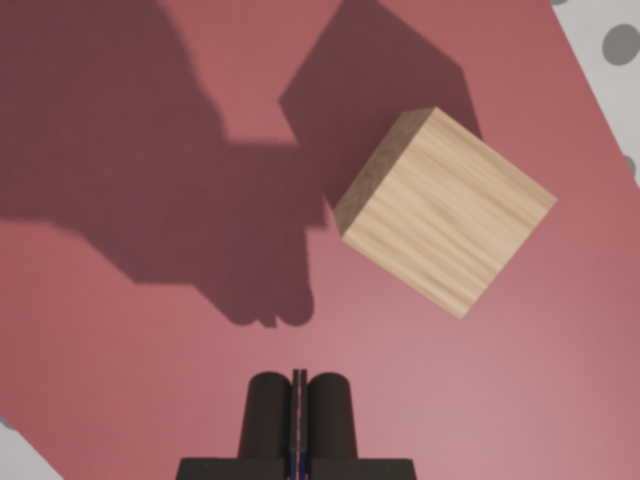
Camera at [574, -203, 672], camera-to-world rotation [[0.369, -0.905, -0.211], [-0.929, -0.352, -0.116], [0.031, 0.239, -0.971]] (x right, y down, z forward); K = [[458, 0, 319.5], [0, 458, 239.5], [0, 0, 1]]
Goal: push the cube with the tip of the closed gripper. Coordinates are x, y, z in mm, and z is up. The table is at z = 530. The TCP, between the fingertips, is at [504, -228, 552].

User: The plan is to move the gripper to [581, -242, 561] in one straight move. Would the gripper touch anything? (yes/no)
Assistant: yes

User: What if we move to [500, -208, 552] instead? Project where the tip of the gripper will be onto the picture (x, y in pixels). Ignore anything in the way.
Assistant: [229, 377]

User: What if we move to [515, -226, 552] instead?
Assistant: [306, 352]

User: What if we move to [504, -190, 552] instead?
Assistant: [173, 344]
